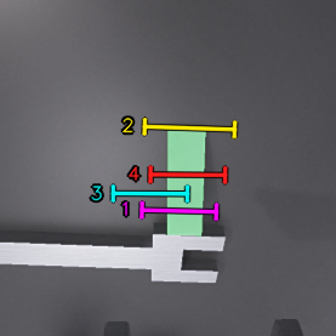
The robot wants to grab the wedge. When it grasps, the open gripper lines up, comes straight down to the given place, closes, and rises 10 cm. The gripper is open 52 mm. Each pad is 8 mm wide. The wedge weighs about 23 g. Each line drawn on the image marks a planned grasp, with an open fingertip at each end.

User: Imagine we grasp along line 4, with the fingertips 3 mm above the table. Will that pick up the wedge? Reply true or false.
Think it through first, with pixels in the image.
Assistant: Open fingertips: (150, 174) and (225, 175)
Way in: clear.
The fingers overlap it by 15 mm from their tips.
Width at the pads: 23 mm
Once gripped, the pads press on it head-on.
Weight: about 23 g
Center of mass: (184, 191), 9 mm horizontally from the middle of where it's gripped
The pads can hold that.
Answer: true
